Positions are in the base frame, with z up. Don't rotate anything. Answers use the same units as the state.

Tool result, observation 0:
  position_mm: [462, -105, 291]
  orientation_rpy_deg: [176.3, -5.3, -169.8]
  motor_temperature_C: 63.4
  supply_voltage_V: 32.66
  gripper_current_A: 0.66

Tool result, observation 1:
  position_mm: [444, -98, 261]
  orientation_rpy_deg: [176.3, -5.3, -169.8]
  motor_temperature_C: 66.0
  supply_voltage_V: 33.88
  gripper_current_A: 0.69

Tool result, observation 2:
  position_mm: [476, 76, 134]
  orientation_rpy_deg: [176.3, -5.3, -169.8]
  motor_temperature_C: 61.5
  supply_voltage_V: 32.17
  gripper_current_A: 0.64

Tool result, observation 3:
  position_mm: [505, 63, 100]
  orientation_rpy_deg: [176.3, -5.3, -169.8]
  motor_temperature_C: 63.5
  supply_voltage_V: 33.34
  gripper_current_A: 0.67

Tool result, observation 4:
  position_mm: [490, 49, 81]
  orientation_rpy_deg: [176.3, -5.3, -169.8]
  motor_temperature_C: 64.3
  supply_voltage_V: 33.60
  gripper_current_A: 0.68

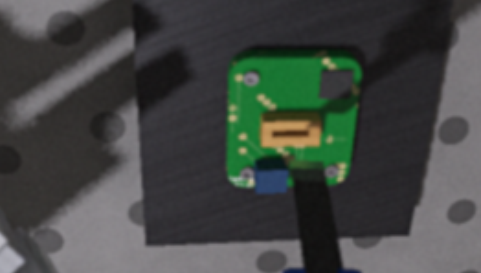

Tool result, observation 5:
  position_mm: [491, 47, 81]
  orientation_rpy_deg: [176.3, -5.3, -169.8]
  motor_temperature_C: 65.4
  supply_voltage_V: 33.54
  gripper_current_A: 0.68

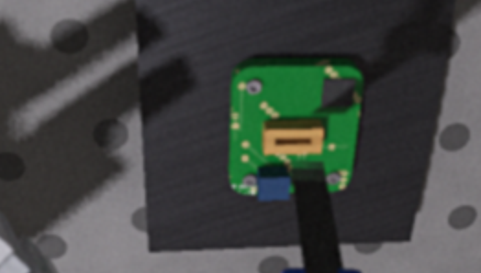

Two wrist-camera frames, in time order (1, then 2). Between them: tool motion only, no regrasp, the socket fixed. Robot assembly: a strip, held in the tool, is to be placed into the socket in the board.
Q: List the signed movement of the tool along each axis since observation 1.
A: [47, 145, -180]
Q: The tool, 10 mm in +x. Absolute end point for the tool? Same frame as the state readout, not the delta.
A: [501, 47, 81]
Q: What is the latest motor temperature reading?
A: 65.4 C
